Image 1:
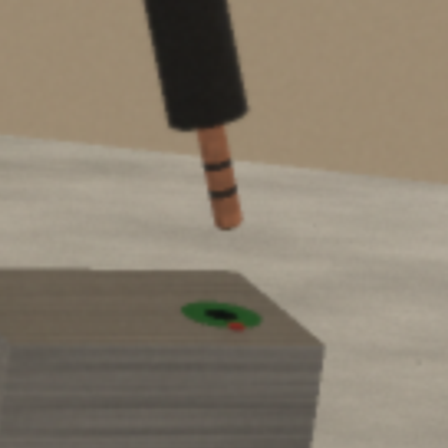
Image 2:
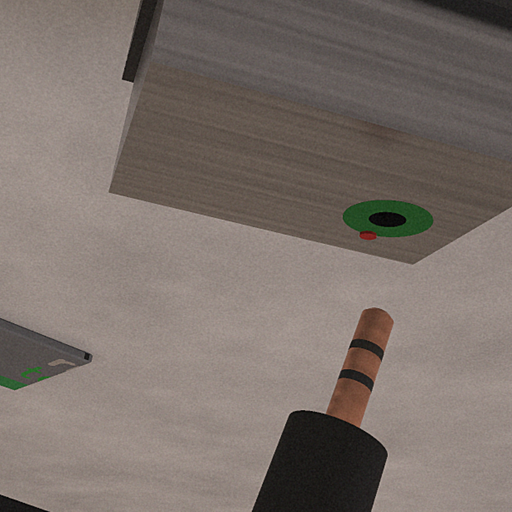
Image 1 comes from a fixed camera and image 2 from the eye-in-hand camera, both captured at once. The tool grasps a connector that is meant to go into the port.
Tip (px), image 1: [229, 226]
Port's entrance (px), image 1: [221, 315]
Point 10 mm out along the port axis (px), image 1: [232, 236]
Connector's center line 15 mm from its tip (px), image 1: [206, 109]
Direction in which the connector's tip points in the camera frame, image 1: [0.18, 0.97, 0.16]
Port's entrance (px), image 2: [387, 219]
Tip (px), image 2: [379, 314]
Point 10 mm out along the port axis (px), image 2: [383, 304]
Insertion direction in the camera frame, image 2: [0.13, -0.89, 0.43]
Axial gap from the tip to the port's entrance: 11 mm
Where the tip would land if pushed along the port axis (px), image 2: [383, 218]
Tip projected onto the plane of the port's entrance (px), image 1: [217, 315]
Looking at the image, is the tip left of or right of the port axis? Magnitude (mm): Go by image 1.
0 mm
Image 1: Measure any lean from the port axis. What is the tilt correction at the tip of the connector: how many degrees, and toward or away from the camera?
4° toward the camera
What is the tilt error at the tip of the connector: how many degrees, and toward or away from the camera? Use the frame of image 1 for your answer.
4° away from the camera
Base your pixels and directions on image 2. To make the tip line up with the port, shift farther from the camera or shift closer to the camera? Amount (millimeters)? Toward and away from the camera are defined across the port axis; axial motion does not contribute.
0 mm
